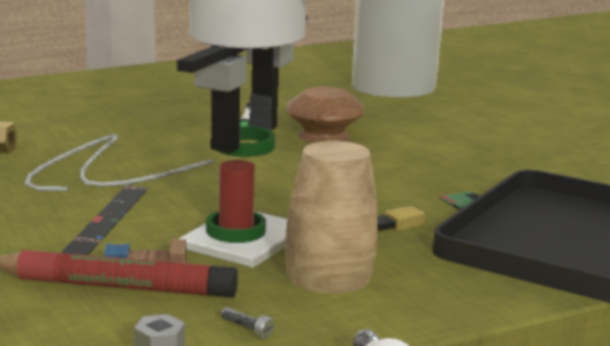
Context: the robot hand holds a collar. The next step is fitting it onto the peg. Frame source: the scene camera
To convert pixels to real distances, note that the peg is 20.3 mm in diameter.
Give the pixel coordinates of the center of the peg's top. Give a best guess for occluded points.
(237, 165)

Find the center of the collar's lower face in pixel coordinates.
(244, 147)

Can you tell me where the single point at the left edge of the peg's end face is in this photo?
(219, 165)

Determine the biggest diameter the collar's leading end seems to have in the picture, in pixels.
61 px

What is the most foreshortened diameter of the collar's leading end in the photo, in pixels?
19 px

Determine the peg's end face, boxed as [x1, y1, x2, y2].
[219, 159, 254, 171]

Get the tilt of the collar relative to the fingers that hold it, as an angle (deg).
0 degrees

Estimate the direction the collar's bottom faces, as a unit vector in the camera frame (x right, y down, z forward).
[0.01, 0.90, 0.43]

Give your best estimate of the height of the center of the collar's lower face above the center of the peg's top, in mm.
8.6 mm

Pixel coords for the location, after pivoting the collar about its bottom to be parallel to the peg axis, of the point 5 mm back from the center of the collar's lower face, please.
(244, 139)

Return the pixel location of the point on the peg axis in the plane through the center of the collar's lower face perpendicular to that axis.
(237, 151)

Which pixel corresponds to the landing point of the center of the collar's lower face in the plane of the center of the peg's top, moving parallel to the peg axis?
(244, 161)

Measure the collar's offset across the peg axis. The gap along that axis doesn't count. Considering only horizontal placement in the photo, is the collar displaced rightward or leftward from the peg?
It's displaced rightward.

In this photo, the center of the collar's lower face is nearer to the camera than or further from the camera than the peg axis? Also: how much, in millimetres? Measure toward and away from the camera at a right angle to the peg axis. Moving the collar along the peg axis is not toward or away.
Hard to tell from this view: probably between 4.0 mm further and 16.0 mm further. I'd look again from closer, or from another side.
